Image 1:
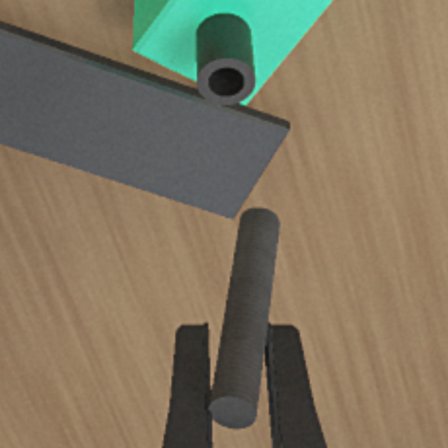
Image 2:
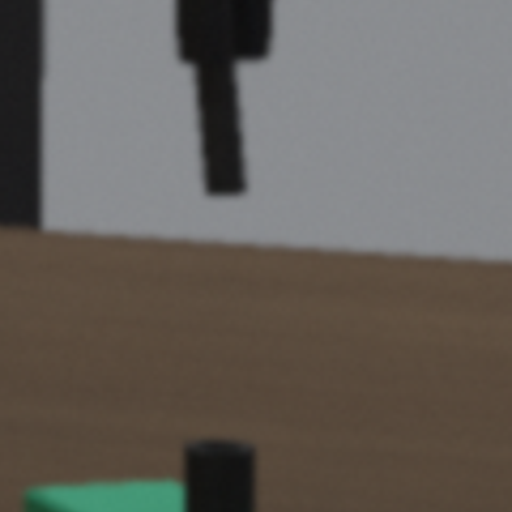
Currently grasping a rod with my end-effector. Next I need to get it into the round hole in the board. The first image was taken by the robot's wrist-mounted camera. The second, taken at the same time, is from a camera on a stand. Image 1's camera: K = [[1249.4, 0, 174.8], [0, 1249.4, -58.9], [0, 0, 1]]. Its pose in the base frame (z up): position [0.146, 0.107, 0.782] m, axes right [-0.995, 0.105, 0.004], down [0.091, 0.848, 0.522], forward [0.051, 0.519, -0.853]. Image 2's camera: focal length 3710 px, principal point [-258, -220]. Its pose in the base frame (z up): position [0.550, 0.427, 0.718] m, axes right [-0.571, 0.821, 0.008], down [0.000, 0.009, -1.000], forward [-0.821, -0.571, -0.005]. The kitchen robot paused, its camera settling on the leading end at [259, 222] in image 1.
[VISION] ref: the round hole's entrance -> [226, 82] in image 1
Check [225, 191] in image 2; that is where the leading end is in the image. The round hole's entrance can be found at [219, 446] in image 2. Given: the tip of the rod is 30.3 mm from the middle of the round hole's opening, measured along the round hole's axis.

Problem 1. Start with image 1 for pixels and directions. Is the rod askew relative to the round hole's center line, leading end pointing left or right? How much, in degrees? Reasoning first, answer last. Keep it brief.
Leading end at [259, 222]
20 mm back along its center line: [241, 348]
If it were straight, that would be at [270, 350]
The difference has a component of 28.8 px left
At about 8.96 px/mm, that's 28.8 / 8.96 = 3.2 mm
Its tail end leans asin(3.2 / 20) = 9° that way, so its leading end points right
Answer: 9° right
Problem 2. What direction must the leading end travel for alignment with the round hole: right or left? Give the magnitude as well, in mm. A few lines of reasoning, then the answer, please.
Leading end at [259, 222], round hole at [226, 82]
Gap along the axis ≈ 30.3 mm
Pushed straight in, it lands at [247, 74]
Its miss has a component of 21.1 px right
Scale that way ≈ 6.84 px/mm
Offset = 21.1 / 6.84 = 3.1 mm
Answer: 3.1 mm left
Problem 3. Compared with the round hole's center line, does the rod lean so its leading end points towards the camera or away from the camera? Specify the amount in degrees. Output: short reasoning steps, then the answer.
If it were straight, the rod would be seen about 44° from end-on
It's seen about 44° from end-on
Its tail end leans 44 - 44 = 0°
Answer: 0°
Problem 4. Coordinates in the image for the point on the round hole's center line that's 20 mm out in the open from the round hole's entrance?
[232, 175]
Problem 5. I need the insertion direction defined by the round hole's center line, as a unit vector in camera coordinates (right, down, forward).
[0.00, -0.52, 0.85]
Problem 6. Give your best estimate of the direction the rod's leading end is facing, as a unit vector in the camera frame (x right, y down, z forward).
[0.16, -0.51, 0.84]
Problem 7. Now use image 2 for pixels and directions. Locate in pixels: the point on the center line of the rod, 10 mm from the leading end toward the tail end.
[218, 111]
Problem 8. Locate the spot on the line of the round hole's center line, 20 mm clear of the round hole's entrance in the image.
[221, 280]
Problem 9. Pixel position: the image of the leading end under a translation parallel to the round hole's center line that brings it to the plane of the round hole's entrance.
[223, 441]
